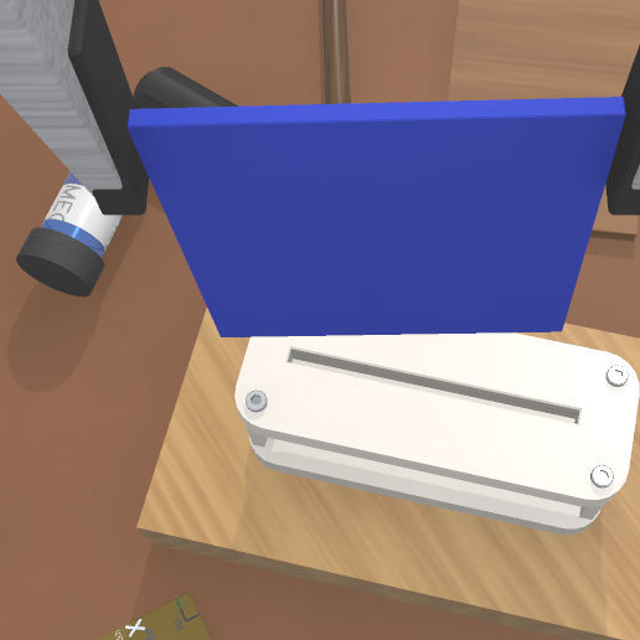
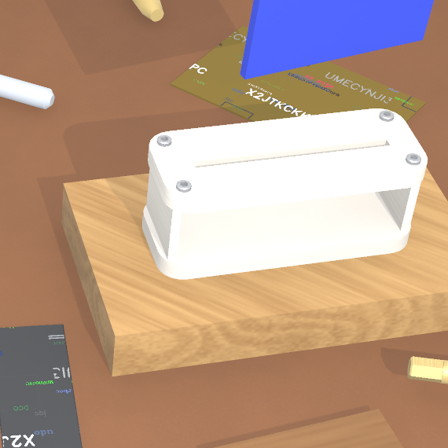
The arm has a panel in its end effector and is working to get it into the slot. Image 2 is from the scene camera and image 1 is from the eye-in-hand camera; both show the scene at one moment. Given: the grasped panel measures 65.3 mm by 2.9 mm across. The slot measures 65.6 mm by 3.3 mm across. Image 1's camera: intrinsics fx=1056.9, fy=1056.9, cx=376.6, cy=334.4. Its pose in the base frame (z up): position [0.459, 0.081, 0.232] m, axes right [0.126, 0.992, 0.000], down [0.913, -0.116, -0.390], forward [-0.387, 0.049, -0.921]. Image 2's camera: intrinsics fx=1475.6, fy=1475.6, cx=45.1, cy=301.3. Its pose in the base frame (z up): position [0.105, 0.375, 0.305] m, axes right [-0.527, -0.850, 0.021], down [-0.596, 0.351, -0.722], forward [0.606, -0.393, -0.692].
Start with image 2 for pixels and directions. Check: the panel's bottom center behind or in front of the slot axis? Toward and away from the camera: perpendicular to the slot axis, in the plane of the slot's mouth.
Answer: behind
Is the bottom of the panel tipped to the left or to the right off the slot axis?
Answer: left
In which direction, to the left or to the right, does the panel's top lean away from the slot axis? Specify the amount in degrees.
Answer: 2° right
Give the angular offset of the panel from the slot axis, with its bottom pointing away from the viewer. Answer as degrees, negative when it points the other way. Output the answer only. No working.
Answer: -1
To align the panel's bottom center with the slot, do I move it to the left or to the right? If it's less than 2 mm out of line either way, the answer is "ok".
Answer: left
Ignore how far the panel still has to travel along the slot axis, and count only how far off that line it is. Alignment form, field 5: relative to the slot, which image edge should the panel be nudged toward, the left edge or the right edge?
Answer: Left edge
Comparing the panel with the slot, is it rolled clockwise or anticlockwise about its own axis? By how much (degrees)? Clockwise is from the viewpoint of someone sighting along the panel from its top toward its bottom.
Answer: 13° anticlockwise
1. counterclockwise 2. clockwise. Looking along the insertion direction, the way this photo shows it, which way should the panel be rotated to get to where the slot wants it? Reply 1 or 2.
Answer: 2
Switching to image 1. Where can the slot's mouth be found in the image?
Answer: (432, 385)
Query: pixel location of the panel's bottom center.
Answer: (390, 328)
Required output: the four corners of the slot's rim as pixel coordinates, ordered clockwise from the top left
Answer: (290, 348), (580, 409), (577, 423), (287, 361)
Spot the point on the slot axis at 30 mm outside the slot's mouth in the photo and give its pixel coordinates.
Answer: (439, 332)
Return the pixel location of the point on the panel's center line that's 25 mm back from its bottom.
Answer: (385, 268)
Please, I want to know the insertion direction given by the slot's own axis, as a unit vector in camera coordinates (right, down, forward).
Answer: [0.00, 0.39, 0.92]
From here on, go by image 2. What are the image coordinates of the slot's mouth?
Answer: (292, 152)
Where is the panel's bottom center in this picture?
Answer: (333, 57)
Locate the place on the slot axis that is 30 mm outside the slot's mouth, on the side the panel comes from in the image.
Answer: (306, 75)
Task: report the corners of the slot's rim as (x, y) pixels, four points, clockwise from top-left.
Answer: (193, 160), (386, 138), (390, 144), (196, 166)
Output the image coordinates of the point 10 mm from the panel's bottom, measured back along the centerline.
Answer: (339, 29)
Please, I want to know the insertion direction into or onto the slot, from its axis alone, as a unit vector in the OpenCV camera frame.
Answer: [-0.02, 0.72, 0.69]
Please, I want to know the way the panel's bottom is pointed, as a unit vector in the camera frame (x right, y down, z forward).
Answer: [-0.06, 0.73, 0.68]
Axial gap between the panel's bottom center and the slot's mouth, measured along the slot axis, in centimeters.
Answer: 3.36 cm
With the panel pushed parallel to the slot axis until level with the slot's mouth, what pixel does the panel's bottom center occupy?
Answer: (317, 143)
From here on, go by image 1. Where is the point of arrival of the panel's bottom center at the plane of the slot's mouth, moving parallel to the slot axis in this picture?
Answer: (388, 388)
